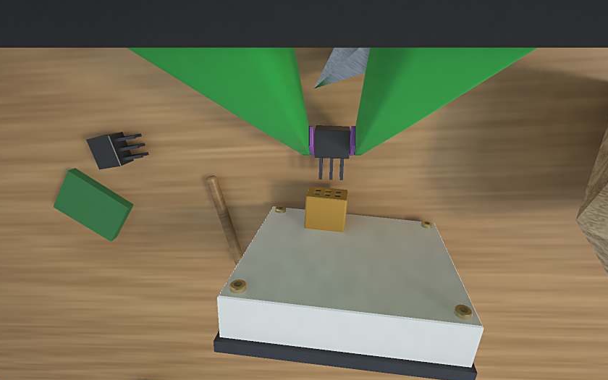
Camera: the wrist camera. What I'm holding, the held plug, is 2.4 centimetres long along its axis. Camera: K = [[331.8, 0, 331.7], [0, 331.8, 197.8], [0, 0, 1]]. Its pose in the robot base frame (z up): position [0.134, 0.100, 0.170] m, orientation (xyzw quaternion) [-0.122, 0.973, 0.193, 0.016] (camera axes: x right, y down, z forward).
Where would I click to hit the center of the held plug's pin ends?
(330, 177)
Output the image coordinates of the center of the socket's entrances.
(327, 192)
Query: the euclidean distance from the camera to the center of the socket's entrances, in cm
16.5 cm
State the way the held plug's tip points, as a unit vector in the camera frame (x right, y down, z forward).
[-0.04, 0.92, 0.39]
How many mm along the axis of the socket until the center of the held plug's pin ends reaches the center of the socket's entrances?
7.2 mm
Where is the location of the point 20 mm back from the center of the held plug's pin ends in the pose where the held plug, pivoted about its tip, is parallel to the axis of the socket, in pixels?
(334, 137)
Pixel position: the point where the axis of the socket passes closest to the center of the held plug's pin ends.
(328, 179)
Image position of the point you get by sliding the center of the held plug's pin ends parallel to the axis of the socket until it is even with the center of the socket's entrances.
(329, 191)
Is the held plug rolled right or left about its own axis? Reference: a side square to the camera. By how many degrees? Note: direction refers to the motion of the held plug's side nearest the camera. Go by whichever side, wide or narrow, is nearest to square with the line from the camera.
right, 1°
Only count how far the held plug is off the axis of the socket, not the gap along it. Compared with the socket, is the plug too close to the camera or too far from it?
Too far
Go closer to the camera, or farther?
Closer.
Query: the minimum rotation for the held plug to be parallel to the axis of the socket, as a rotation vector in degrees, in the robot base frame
[1, 0, -2]
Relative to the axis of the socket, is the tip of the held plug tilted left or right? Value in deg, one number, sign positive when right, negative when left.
2
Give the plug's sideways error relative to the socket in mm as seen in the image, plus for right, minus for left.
+0.9 mm
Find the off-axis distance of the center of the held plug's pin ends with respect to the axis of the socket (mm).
2.9 mm
